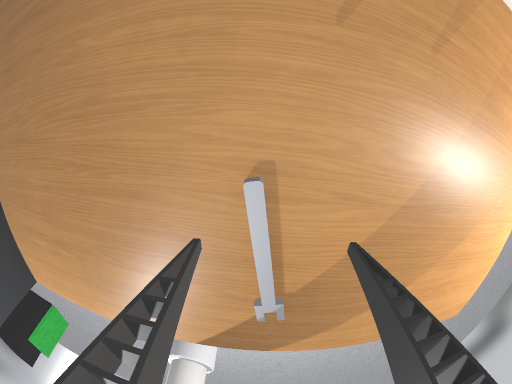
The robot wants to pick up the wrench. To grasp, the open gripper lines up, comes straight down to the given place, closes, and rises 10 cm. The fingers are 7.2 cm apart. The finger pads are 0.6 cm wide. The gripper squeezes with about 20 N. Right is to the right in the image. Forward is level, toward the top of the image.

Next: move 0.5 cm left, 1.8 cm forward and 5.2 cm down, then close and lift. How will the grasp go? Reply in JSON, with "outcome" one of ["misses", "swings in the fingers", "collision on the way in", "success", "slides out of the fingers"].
{"outcome": "misses"}
